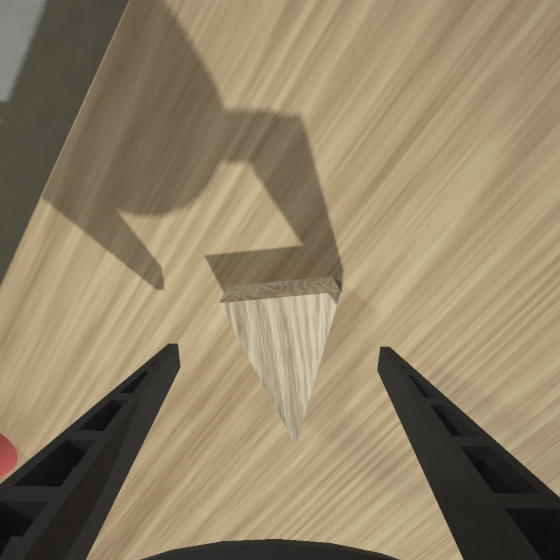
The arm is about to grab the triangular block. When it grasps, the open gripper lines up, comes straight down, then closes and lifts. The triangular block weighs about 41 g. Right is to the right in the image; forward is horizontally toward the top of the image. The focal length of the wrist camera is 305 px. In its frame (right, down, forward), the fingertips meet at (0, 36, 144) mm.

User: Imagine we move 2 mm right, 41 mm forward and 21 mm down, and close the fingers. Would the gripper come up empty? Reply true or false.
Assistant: true
